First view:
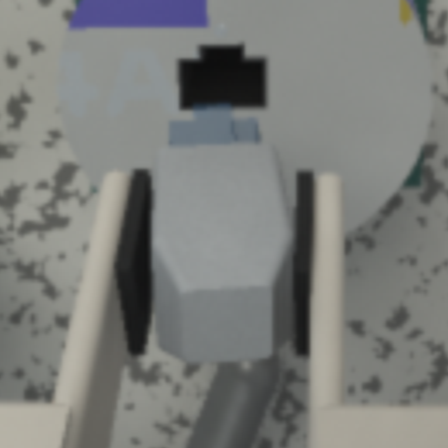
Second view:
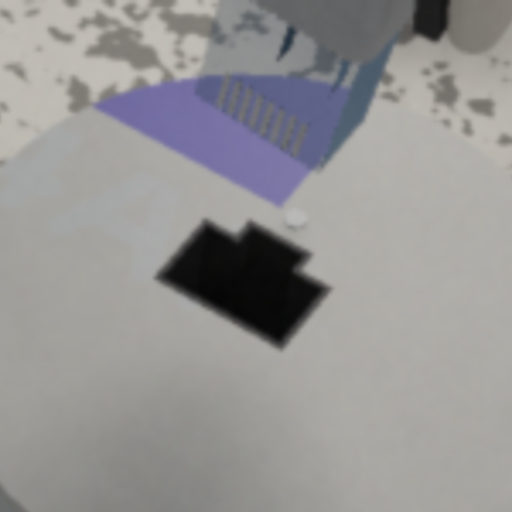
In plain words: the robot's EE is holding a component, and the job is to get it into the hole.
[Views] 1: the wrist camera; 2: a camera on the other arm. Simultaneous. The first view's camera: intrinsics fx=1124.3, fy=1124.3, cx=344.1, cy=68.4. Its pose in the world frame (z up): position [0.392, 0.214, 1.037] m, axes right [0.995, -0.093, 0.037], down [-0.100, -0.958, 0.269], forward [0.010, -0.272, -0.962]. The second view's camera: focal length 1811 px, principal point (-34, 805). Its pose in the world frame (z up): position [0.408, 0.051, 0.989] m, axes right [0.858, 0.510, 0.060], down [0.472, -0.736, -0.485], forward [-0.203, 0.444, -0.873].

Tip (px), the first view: (213, 140)
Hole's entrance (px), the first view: (222, 83)
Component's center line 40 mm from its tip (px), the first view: (226, 315)
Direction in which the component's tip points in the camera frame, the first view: [-0.14, -0.38, 0.91]
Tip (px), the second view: (278, 109)
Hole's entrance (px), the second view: (242, 283)
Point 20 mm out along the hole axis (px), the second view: (277, 110)
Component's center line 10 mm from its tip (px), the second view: (310, 12)
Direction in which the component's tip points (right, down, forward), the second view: [-0.07, 0.34, 0.94]
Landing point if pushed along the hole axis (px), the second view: (243, 282)
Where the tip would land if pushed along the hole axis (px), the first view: (223, 83)

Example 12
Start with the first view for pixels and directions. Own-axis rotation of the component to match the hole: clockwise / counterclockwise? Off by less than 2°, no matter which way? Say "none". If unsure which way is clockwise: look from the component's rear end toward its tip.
none

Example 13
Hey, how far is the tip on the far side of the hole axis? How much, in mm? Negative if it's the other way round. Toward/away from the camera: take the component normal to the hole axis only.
-0.1

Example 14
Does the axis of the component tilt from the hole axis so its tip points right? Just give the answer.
No

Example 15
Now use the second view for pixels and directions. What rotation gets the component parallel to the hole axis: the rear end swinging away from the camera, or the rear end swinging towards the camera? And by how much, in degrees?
Away, 3°
